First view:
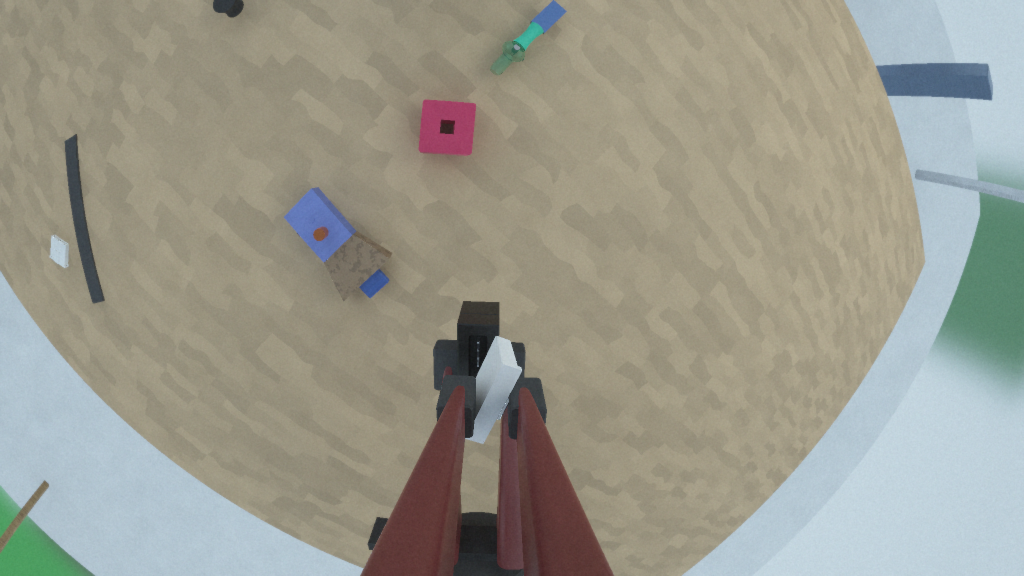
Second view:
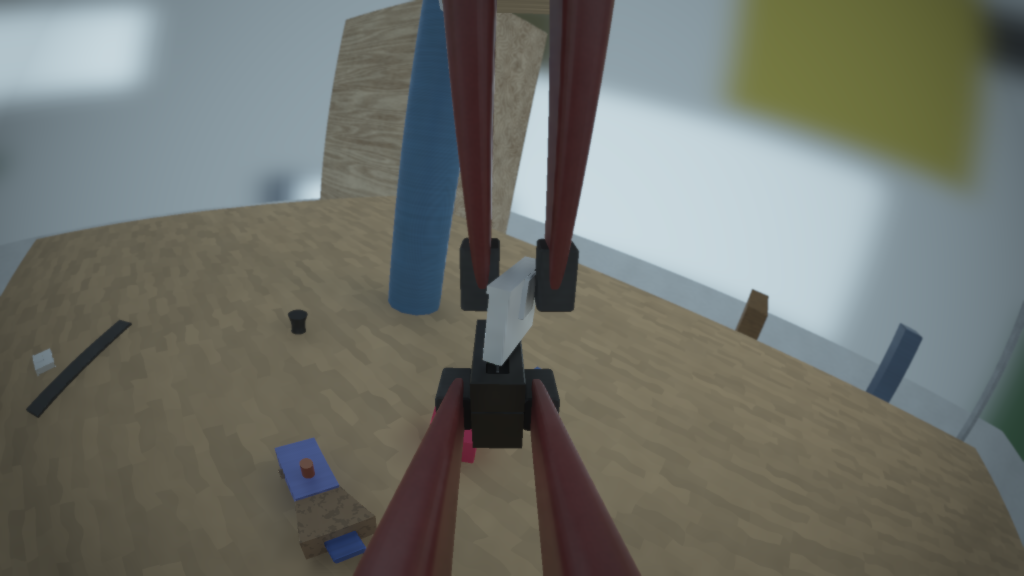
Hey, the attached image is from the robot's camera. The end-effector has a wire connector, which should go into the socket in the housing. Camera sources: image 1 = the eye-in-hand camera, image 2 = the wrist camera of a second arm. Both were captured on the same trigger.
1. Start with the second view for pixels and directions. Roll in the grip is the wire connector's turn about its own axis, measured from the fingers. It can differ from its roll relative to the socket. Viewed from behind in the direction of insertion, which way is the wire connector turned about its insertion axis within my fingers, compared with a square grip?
Clockwise
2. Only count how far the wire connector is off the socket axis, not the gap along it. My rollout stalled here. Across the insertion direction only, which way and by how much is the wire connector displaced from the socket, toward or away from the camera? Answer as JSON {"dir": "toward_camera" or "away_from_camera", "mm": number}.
{"dir": "away_from_camera", "mm": 1.2}
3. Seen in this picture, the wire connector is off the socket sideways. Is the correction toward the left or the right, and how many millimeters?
Toward the left, 3.3 mm
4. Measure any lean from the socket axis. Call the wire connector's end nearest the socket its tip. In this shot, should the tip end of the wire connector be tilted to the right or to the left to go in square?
It should be tilted to the right.
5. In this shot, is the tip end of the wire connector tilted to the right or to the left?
It's tilted to the left.
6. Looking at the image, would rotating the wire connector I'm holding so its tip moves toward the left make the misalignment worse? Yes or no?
Yes
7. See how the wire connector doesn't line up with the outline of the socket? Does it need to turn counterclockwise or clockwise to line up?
counterclockwise
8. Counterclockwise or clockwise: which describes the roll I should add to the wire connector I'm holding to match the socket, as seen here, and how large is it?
Counterclockwise, 22°.
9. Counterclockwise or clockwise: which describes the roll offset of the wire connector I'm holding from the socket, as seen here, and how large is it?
Clockwise, 22°.
